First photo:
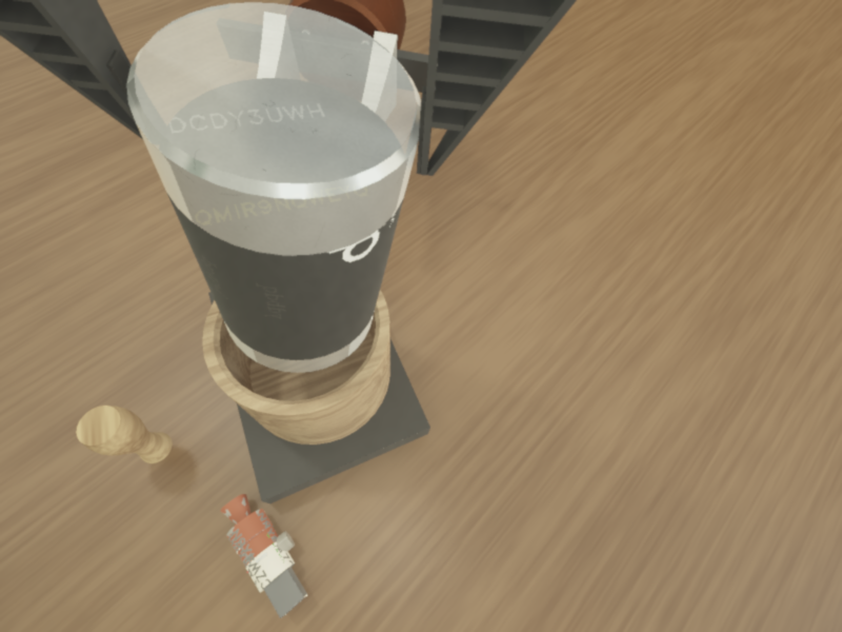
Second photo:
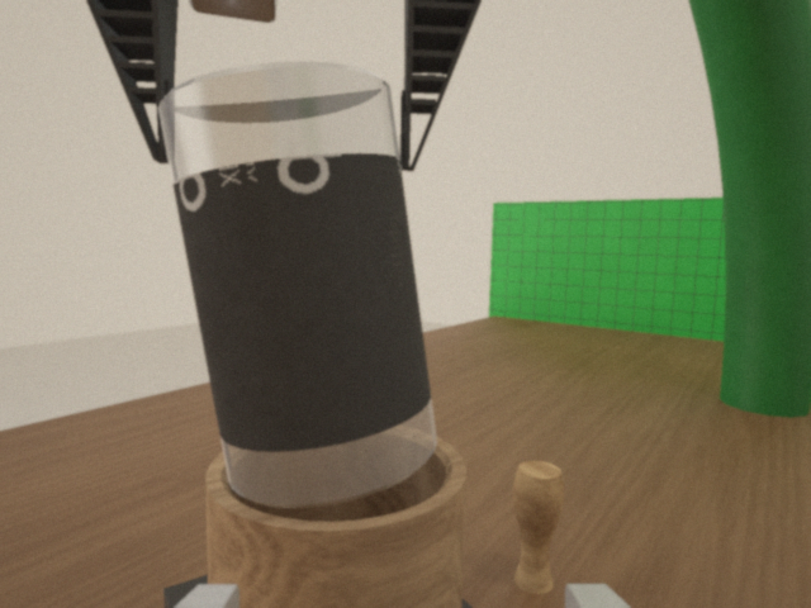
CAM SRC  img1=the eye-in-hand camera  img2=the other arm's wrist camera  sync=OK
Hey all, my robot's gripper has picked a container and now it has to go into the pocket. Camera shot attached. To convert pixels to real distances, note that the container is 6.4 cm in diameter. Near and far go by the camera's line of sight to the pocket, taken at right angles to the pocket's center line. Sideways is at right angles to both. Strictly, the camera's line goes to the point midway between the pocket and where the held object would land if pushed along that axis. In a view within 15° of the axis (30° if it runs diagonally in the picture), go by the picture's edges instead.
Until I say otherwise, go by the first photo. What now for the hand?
Tilt the container's rear end 8° left and 5° away from the camera, pivoting on its leading end. Shift the container 4 mm left and 6 mm toward the camera. Then guide it straight in.
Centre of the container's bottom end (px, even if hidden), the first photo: (301, 306)
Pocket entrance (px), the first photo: (298, 324)
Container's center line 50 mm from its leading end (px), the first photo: (297, 239)
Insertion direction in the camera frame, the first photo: [-0.06, 0.47, 0.88]
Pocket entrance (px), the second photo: (339, 462)
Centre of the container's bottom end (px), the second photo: (336, 457)
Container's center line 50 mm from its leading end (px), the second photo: (311, 299)
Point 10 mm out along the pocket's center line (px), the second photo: (340, 432)
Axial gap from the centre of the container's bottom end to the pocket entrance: 5 mm
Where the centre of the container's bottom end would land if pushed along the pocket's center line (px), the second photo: (335, 471)
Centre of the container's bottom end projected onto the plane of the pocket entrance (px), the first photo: (303, 311)
